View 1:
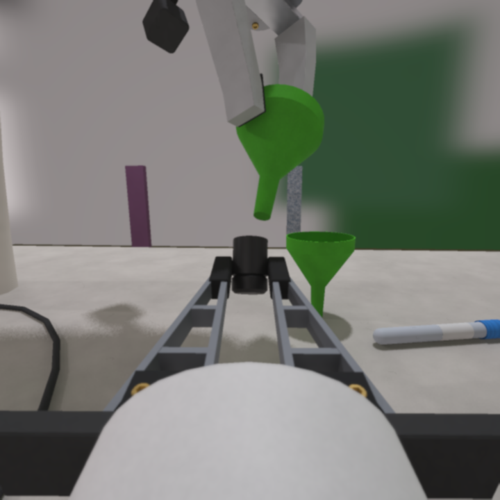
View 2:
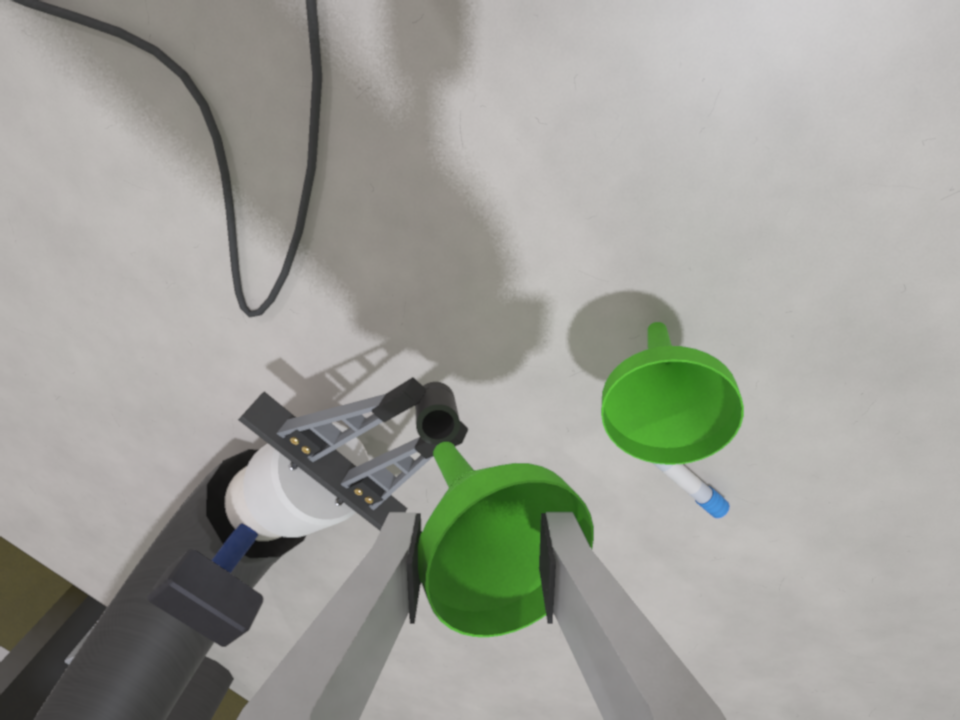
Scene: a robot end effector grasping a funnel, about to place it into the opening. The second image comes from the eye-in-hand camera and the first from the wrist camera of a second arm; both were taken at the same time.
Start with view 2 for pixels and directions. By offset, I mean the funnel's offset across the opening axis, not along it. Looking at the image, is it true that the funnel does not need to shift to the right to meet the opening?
Yes
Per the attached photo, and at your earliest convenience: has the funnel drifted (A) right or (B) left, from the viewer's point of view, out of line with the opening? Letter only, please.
A
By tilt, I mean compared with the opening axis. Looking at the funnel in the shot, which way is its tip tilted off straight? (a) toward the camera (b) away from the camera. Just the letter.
a
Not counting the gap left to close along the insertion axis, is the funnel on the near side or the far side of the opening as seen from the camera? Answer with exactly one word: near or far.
far
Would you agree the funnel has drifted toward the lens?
No
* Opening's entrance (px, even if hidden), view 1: (250, 240)
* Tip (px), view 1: (261, 216)
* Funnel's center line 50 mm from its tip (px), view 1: (275, 146)
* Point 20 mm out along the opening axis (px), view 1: (251, 206)
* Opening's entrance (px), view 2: (438, 424)
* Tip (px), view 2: (444, 452)
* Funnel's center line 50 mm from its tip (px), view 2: (489, 522)
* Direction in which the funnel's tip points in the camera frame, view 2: [-0.36, -0.31, 0.88]
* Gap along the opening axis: 13 mm
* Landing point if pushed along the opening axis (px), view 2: (442, 438)
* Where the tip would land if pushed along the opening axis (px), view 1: (261, 238)
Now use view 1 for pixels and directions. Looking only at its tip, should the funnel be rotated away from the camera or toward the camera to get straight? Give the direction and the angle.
Away from the camera, 10°
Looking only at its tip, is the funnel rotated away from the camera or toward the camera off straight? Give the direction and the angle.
Toward the camera, 10°
